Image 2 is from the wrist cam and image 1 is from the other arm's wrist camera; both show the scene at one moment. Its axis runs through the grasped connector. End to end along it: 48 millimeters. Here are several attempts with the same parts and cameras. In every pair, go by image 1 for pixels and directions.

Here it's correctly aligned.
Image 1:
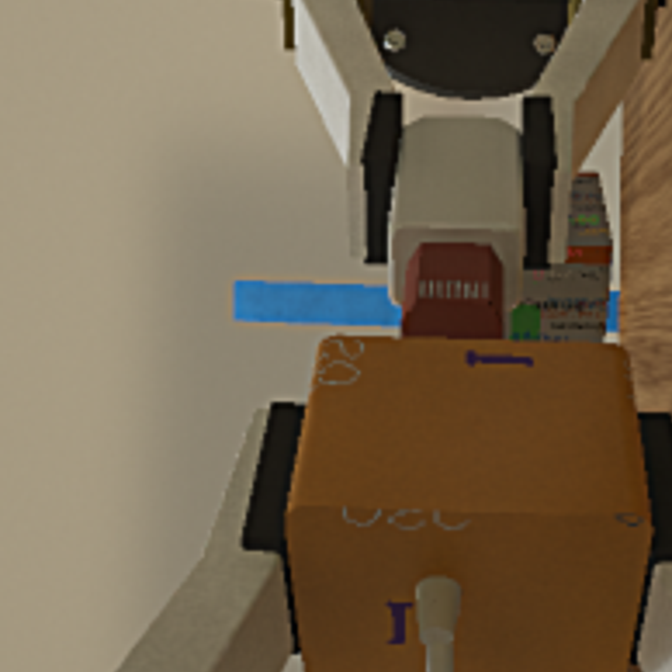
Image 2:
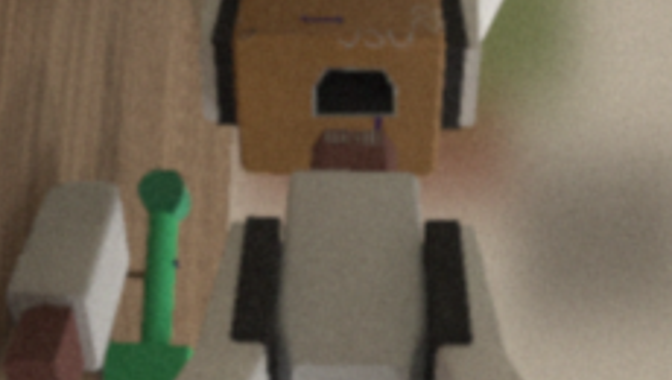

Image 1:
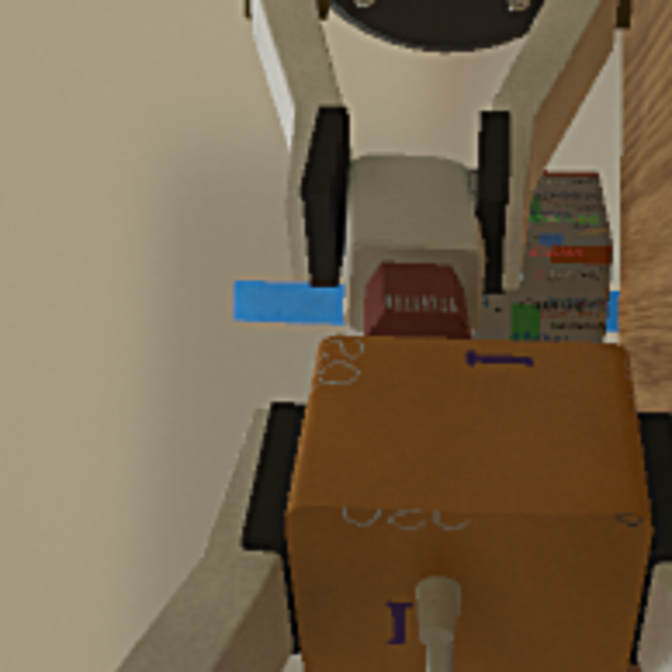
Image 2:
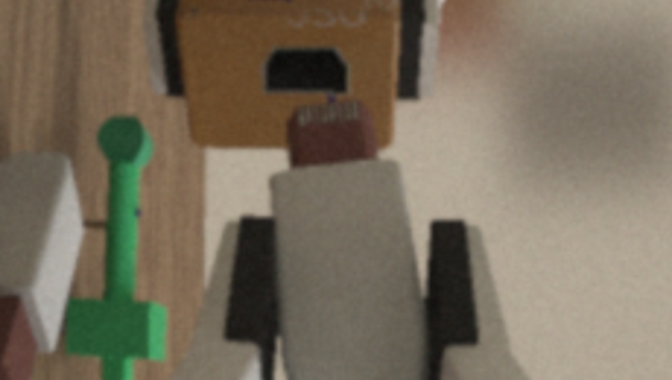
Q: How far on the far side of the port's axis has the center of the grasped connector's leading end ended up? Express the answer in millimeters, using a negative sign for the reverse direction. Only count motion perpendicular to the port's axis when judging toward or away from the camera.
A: -0.4
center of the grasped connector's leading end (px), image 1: (418,344)

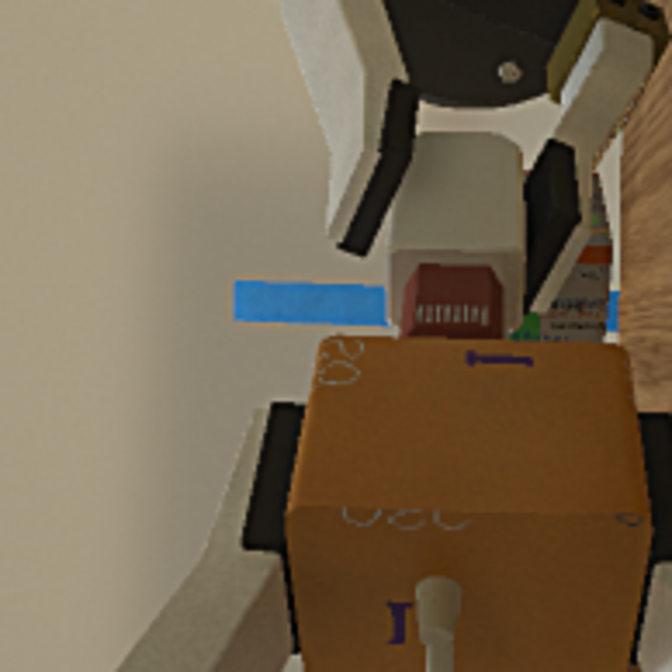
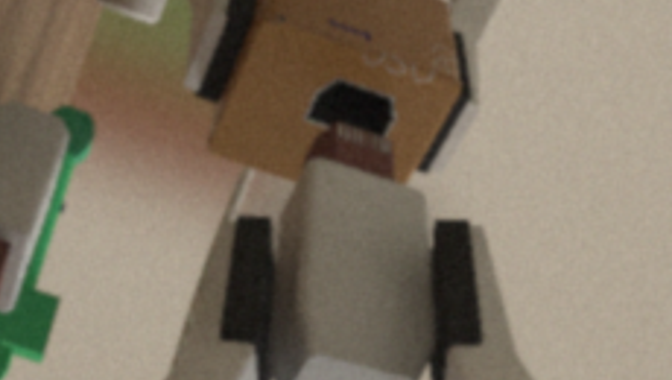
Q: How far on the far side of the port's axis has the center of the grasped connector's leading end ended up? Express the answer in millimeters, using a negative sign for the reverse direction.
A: 0.0
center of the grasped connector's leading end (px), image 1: (451,354)
